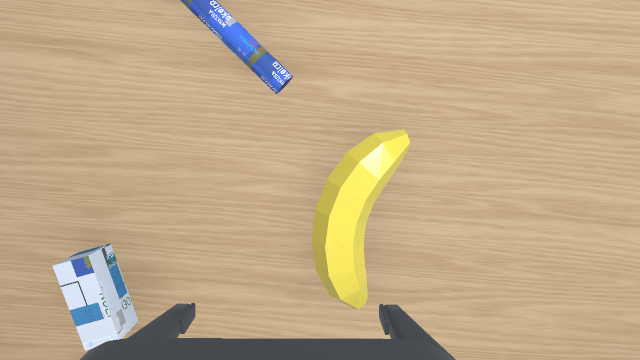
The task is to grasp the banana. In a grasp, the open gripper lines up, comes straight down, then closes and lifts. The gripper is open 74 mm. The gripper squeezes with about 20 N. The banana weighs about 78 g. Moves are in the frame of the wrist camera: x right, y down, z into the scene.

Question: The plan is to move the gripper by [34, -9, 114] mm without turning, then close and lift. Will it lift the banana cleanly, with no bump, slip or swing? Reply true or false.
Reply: true
